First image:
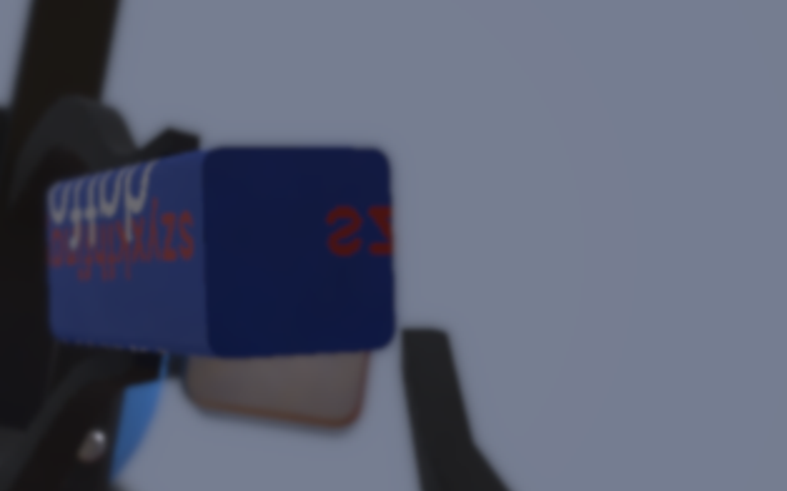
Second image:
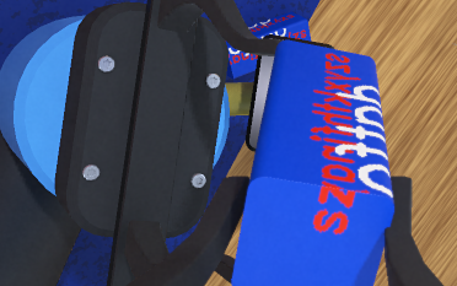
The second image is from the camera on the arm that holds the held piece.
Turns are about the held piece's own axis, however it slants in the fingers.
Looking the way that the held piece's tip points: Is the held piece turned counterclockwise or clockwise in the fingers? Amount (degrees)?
clockwise, 14°
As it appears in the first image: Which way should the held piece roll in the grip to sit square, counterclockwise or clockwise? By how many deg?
clockwise, 14°
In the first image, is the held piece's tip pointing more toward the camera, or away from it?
toward
